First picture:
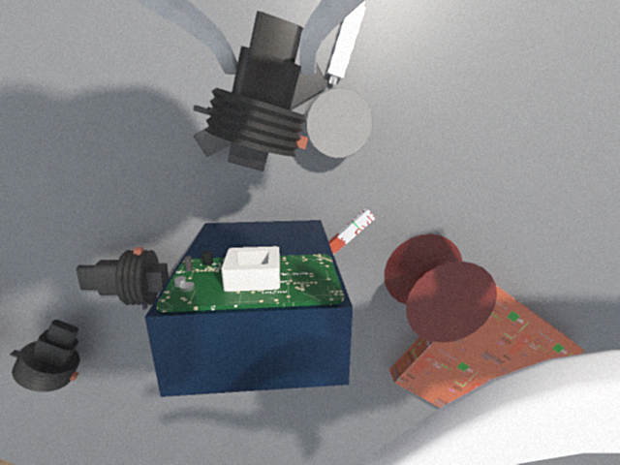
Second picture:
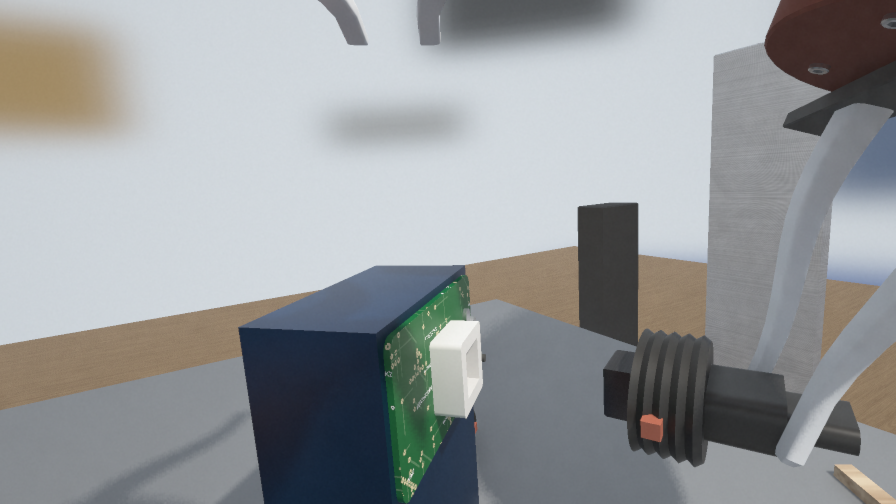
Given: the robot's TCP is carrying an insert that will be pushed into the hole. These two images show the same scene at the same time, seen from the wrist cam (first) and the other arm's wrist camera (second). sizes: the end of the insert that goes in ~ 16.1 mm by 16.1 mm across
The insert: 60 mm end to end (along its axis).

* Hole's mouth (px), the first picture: [252, 257]
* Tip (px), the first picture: [246, 164]
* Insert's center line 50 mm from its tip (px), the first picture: [274, 46]
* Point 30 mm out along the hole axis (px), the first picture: [248, 199]
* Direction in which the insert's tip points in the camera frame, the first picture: [-0.28, 0.91, 0.31]
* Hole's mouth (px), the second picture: [472, 367]
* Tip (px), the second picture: [609, 381]
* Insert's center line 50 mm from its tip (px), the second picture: [803, 418]
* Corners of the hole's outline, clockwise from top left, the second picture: [477, 337], [479, 378], [468, 399], [465, 354]
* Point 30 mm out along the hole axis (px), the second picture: [559, 372]
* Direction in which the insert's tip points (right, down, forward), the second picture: [-0.83, -0.04, 0.56]
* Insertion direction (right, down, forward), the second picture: [-0.95, 0.01, 0.30]
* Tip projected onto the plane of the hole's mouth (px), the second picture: [473, 372]
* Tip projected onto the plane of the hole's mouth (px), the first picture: [252, 256]
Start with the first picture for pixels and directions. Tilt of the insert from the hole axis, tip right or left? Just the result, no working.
Left
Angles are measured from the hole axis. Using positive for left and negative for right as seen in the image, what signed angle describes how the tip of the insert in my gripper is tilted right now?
16.5°
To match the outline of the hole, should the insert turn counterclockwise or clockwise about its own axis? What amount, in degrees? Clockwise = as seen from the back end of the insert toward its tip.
Clockwise, 1.5°
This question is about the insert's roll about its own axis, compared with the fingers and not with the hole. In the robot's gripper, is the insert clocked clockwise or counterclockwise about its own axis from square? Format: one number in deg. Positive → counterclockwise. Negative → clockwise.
6.5
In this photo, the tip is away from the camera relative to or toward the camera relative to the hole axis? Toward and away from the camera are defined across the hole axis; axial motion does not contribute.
Away
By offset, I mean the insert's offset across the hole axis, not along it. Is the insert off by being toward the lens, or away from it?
Away from the lens, 1.9 mm.
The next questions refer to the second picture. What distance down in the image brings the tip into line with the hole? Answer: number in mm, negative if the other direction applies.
-1.7
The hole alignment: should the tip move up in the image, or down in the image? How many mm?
Up, 1.7 mm
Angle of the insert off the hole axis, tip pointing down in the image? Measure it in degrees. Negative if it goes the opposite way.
-6.7
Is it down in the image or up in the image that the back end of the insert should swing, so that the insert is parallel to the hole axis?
Up
